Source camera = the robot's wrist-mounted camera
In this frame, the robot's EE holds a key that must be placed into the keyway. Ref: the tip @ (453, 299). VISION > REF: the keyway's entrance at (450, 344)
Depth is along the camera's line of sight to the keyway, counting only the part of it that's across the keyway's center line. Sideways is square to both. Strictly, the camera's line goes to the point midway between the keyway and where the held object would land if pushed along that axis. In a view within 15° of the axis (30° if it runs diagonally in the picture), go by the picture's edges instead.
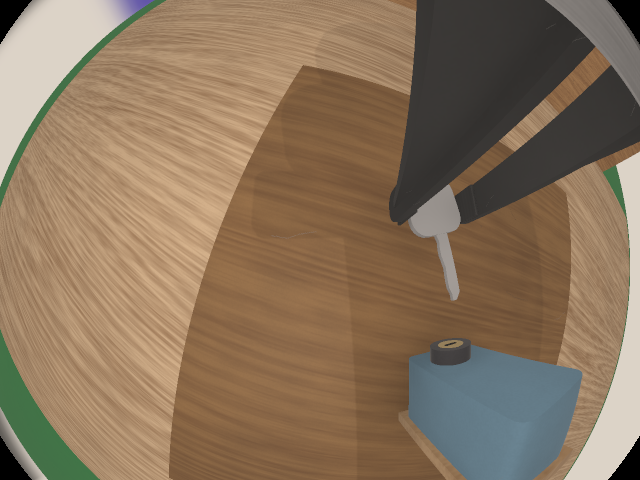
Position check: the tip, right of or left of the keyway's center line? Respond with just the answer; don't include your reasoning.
Right
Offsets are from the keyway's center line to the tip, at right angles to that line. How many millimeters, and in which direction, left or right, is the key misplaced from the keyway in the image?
2 mm, right
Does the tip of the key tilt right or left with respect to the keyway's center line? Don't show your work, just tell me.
Right
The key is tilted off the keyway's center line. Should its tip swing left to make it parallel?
Yes
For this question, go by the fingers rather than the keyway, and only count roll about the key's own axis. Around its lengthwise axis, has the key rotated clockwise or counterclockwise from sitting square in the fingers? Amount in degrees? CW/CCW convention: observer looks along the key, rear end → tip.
Can't tell exactly from this view: probably between 4 deg clockwise and 31 deg counterclockwise. A closer look or another angle would help.
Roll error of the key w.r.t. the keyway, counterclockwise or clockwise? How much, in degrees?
Unclear from this view: probably between 34 deg clockwise and 1 deg counterclockwise. I'd look again from closer, or from another side.
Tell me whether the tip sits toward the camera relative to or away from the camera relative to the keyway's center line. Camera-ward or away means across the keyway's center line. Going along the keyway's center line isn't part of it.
Toward
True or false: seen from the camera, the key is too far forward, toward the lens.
True
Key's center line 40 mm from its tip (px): (432, 209)
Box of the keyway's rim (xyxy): [443, 341, 457, 346]
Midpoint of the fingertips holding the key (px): (426, 211)
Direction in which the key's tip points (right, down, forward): [0.18, 0.96, -0.20]
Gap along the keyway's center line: 21 mm
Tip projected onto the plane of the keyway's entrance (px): (455, 346)
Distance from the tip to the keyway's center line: 5 mm
